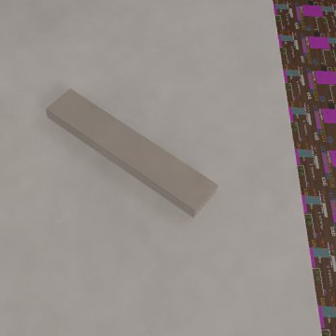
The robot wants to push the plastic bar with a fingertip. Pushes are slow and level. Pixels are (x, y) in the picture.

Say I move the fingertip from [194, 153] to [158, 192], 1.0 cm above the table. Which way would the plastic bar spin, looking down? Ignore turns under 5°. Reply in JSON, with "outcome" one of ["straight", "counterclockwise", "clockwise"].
{"outcome": "clockwise"}
